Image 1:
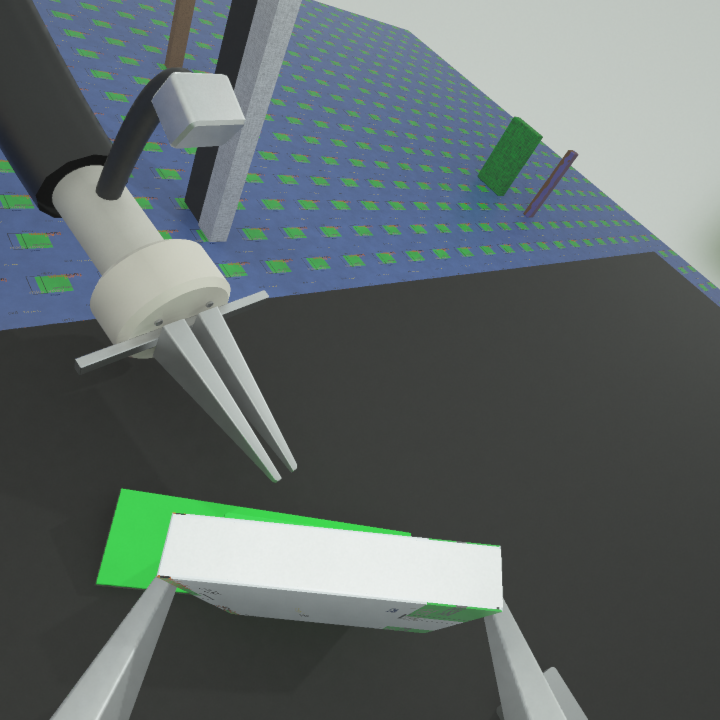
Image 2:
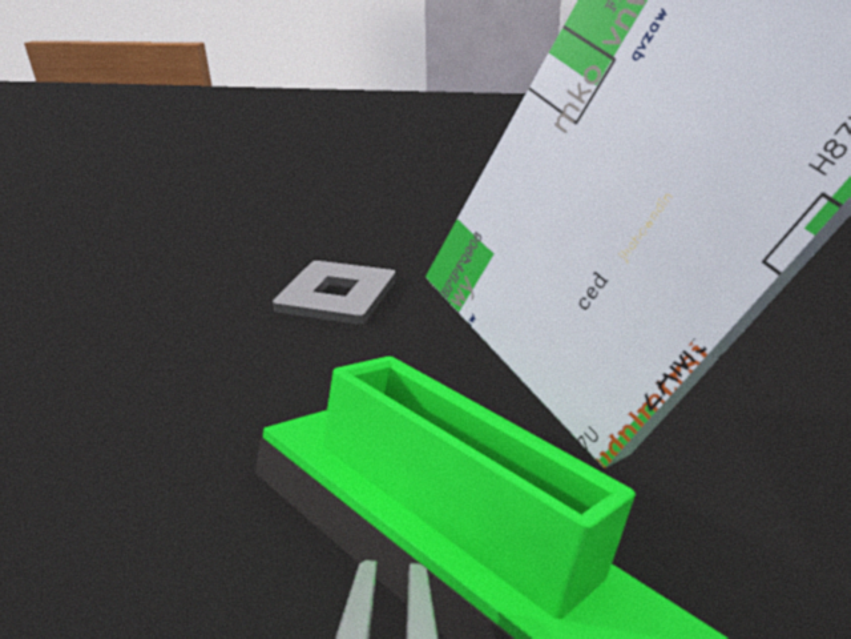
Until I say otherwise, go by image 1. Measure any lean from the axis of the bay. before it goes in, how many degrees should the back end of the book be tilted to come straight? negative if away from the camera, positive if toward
-19.7°

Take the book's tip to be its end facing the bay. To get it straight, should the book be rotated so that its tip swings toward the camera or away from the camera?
Toward the camera

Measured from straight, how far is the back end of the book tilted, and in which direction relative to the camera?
19.7°, toward the camera

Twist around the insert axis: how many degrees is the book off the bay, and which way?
1.8°, clockwise

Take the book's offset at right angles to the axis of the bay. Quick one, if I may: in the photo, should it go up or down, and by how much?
Up, 22.8 mm

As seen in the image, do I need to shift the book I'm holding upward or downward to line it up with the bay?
upward

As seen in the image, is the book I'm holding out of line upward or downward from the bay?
downward

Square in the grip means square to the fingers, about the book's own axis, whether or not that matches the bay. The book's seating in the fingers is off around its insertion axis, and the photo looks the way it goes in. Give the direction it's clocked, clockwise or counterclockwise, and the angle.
clockwise, 1.8°

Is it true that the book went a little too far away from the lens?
No

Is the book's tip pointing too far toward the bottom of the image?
Yes

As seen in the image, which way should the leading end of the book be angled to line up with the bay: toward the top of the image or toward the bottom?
top
